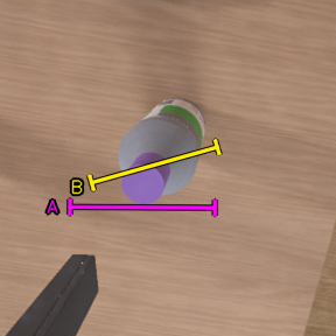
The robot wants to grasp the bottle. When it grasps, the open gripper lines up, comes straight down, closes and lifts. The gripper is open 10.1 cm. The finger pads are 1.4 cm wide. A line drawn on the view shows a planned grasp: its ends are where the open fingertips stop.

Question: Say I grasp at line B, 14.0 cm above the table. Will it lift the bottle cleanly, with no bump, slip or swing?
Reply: Yes.
